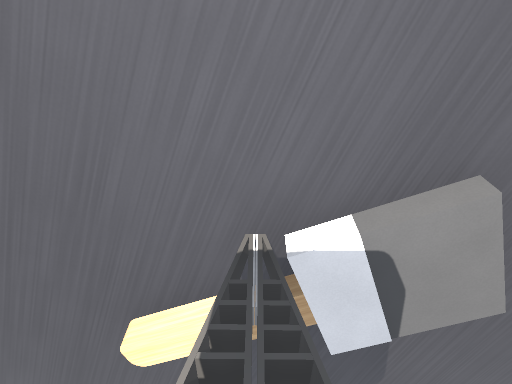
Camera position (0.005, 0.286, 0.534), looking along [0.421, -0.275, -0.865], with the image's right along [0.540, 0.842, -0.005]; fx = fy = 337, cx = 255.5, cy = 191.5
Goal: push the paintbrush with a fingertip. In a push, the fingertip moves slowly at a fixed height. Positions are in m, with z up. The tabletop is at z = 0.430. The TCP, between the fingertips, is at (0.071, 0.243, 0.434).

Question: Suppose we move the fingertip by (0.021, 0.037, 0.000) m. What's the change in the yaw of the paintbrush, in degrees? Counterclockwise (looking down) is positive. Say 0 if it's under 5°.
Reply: -22
